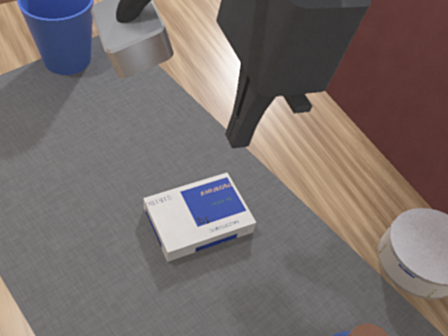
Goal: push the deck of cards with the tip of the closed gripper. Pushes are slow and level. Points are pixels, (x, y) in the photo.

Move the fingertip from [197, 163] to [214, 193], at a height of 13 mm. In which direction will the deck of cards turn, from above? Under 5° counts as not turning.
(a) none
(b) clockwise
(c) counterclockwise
b

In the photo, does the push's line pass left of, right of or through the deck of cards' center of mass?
Right of it

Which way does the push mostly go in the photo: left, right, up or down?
down
